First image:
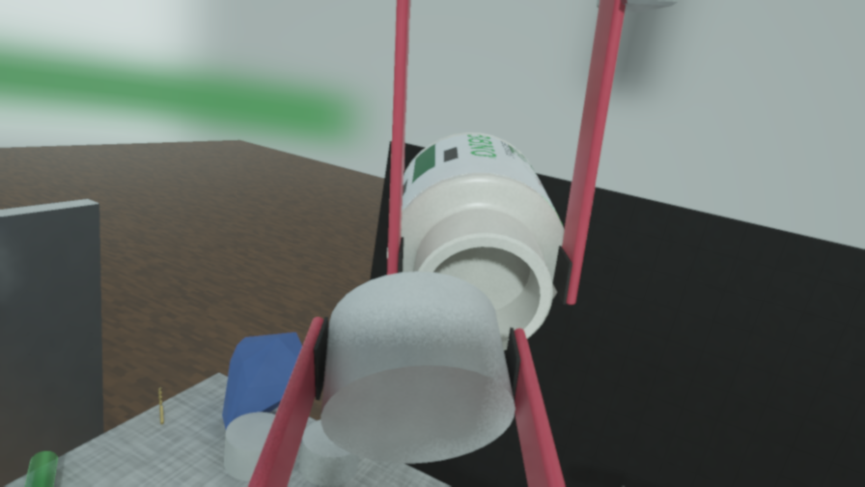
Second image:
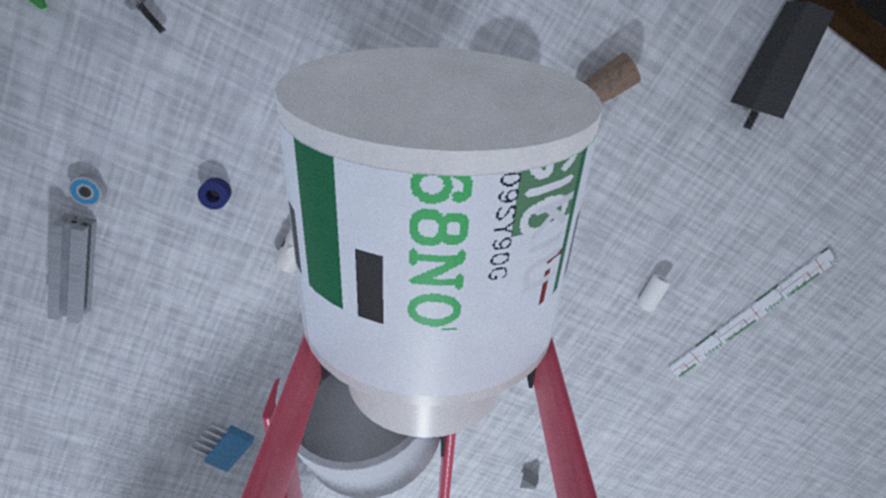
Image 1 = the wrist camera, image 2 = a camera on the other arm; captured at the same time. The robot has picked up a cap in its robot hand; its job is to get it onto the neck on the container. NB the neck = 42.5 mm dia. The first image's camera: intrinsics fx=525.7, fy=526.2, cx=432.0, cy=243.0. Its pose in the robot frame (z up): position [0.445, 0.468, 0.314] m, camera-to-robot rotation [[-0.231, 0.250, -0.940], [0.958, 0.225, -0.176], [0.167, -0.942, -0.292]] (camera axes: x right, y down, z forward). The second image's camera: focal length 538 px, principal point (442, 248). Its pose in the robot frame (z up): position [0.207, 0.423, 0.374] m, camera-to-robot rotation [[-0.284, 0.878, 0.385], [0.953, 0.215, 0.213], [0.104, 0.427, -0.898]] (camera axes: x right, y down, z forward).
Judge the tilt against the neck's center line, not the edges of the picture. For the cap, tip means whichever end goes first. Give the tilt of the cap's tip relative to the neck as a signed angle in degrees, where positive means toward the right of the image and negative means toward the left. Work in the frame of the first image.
-4.0°
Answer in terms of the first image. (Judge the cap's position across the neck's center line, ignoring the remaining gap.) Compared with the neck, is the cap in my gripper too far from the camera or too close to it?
It's too far from the camera.
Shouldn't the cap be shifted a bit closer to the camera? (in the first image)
Yes
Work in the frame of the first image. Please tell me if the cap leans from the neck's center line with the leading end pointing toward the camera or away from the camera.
Toward
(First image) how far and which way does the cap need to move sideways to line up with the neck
20.4 mm right
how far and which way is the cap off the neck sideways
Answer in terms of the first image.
20.4 mm left
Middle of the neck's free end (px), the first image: (482, 298)
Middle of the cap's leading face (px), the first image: (413, 328)
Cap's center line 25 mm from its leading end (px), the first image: (418, 408)
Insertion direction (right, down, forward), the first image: [0.01, -0.43, 0.90]
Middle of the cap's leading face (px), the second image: (356, 386)
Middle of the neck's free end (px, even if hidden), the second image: (425, 374)
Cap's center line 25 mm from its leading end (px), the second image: (370, 419)
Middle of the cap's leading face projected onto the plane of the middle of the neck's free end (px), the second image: (355, 359)
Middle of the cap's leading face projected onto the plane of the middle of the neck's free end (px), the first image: (415, 307)
